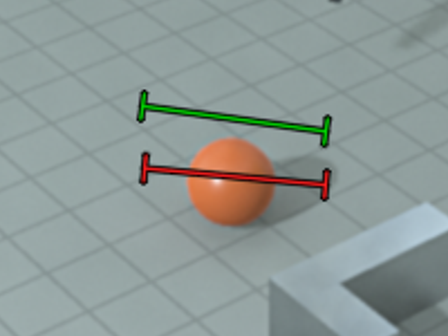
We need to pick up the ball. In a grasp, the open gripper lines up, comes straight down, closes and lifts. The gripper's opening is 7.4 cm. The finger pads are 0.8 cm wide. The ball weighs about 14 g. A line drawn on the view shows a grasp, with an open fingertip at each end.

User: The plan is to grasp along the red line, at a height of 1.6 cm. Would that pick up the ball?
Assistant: Yes.
